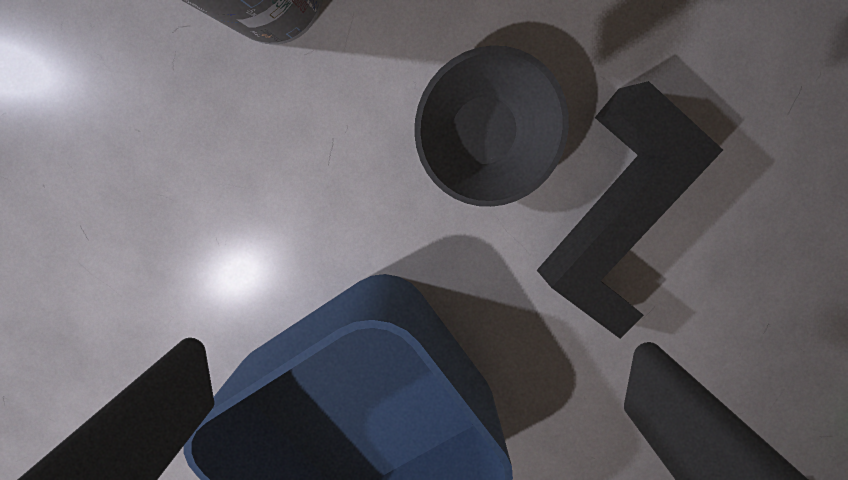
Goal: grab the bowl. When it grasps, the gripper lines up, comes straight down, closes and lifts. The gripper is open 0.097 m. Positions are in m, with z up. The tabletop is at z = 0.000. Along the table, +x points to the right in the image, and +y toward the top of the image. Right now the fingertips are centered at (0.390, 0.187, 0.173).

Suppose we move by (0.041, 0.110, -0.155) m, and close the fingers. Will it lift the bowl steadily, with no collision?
No.

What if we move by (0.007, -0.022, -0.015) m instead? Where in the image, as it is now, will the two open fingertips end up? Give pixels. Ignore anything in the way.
(277, 408) and (612, 411)

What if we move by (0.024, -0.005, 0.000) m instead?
(315, 391) and (721, 394)

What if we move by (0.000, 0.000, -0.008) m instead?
(231, 353) and (608, 357)

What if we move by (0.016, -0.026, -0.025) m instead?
(319, 394) and (623, 396)

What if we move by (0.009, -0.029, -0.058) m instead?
(324, 346) and (562, 348)

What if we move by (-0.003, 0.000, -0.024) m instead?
(247, 322) and (573, 325)
